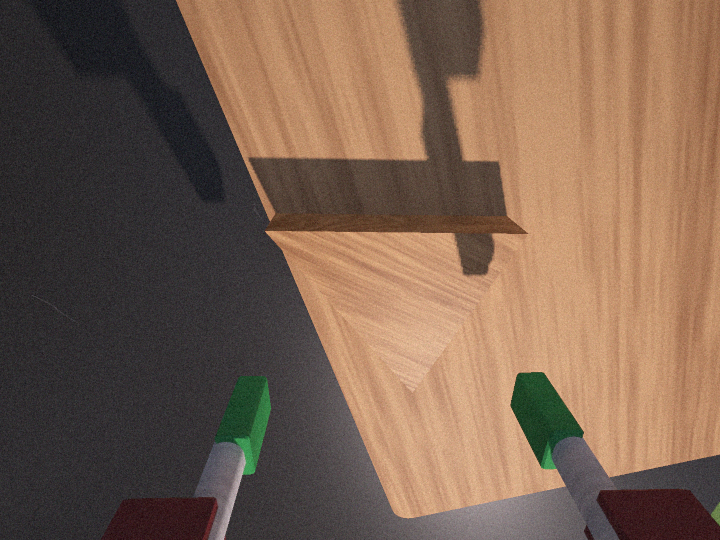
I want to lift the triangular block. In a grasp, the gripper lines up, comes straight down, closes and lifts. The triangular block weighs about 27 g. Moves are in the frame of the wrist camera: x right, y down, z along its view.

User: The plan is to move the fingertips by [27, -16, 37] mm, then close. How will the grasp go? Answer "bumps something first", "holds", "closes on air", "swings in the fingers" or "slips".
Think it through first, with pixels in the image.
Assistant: Open fingertips: [366, 316] and [545, 314]
Their height above the table: 5 mm
Way in: a finger hits the triangular block at [366, 323].
Answer: bumps something first

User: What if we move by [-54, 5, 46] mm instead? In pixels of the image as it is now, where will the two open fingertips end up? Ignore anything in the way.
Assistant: [159, 368] and [330, 366]

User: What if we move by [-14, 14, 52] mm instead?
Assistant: [264, 387] and [427, 385]
